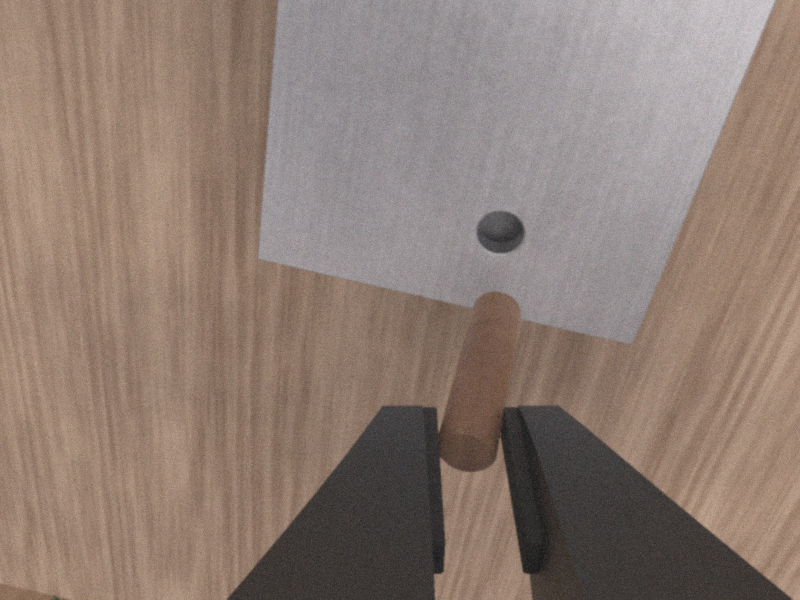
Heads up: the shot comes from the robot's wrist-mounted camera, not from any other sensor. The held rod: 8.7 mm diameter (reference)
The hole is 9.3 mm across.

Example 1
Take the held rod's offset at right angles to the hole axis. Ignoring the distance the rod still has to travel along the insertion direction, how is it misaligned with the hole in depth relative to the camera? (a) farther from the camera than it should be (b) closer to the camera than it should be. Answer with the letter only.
a
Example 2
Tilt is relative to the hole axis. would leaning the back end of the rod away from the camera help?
no
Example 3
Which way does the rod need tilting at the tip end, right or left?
Left
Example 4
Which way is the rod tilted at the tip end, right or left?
Right
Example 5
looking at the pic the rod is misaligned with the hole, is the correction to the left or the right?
to the left
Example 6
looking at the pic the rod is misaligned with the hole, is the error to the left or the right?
to the right
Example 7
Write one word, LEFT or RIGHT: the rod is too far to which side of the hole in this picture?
RIGHT
